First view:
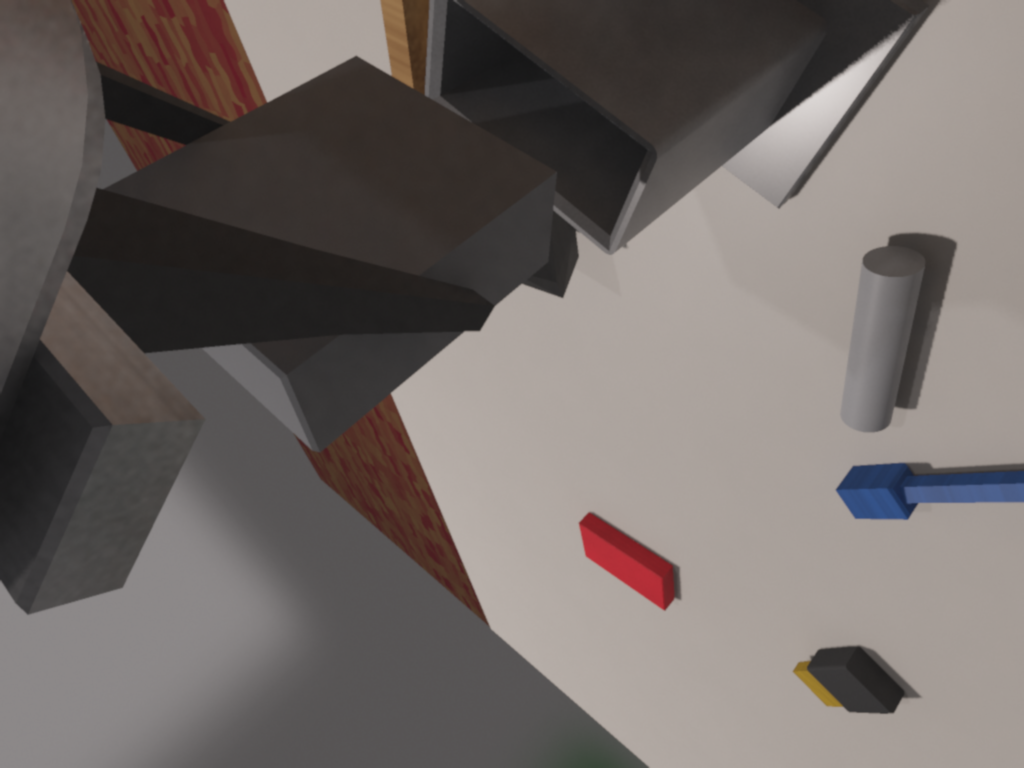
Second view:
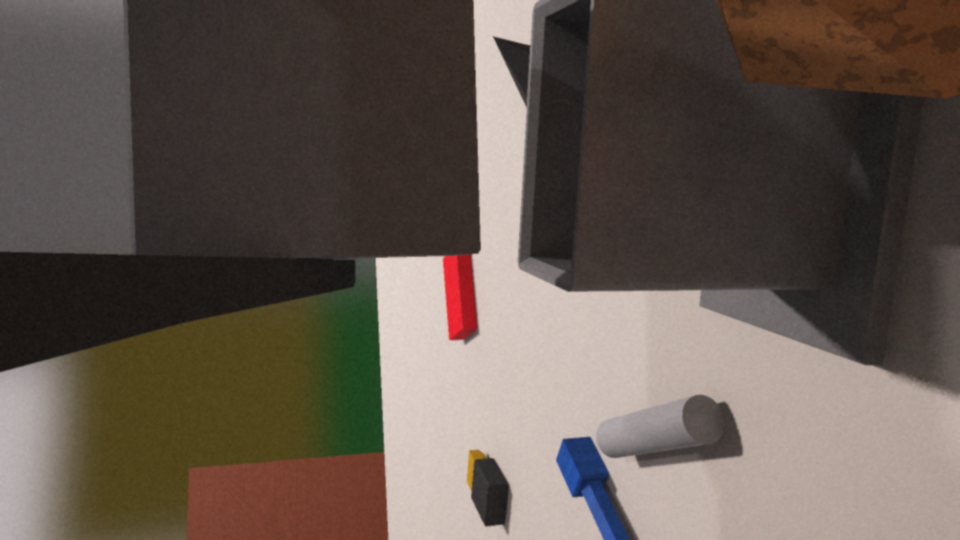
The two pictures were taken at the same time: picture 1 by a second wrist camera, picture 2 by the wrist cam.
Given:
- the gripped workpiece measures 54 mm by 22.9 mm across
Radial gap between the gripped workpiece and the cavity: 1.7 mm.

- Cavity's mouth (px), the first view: (525, 123)
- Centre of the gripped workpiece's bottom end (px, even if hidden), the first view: (454, 156)
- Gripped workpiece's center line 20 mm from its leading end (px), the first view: (383, 204)
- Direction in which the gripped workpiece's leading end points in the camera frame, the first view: [0.66, -0.61, 0.44]
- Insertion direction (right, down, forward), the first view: [0.69, -0.58, 0.44]
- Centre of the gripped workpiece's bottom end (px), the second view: (462, 127)
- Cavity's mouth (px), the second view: (551, 138)
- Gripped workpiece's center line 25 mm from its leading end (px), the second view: (342, 123)
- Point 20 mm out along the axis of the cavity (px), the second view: (465, 133)
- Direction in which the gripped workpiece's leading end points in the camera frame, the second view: [0.96, -0.03, 0.28]
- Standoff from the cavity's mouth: 21.1 mm
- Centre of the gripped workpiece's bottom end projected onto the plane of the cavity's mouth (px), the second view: (554, 133)
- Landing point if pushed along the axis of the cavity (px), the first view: (523, 114)
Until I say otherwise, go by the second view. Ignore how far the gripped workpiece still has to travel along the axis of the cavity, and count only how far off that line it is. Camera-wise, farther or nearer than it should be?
Nearer
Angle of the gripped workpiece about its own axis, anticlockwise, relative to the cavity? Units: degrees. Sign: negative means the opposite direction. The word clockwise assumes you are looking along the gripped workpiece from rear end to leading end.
9.5
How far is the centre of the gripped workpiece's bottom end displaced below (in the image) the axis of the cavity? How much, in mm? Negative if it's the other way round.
-1.2
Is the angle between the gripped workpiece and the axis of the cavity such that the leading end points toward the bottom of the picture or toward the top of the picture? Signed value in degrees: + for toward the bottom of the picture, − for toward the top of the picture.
-1.9
